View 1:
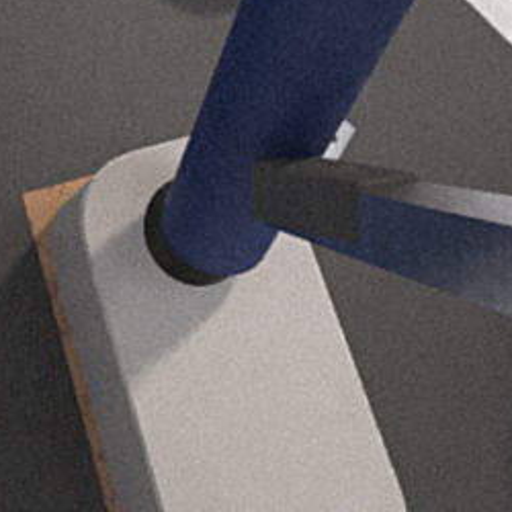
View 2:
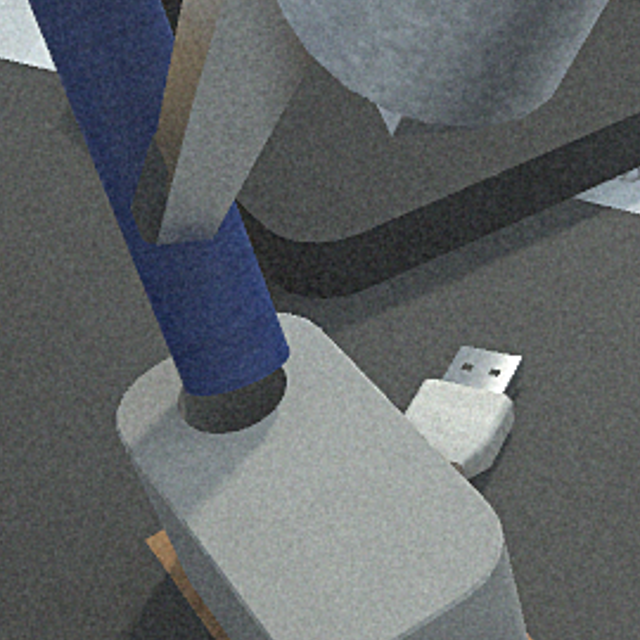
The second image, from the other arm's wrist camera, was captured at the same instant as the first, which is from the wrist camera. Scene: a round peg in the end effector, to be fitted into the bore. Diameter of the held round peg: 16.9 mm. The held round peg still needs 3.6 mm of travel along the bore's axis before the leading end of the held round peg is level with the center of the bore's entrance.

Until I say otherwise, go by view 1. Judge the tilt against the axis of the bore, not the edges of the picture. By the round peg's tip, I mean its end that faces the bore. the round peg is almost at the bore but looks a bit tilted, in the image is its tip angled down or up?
its tip is angled down.
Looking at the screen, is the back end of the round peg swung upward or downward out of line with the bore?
upward
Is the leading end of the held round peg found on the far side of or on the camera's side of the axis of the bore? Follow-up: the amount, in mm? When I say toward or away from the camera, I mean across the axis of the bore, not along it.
2.0 mm to the far side
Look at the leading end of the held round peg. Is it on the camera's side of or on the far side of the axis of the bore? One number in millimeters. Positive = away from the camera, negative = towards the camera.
2.0
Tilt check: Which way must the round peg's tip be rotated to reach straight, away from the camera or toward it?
The tip must be rotated 8° away from the camera.
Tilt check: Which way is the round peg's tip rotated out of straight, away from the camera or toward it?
The tip is rotated 8° toward the camera.
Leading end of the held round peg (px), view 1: [215, 225]
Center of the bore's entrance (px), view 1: [196, 229]
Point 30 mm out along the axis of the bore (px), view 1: [268, 202]
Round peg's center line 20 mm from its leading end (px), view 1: [251, 149]
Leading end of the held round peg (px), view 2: [237, 369]
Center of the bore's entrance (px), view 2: [231, 391]
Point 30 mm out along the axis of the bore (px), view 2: [172, 242]
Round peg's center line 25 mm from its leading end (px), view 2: [177, 215]
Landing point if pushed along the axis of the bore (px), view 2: [243, 386]
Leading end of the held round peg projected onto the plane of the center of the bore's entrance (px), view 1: [208, 228]
